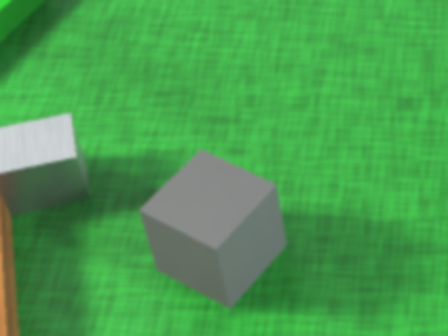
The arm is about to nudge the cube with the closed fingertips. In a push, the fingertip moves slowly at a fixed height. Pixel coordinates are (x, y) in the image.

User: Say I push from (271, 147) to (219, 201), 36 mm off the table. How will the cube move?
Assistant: It slides along with almost no turn.
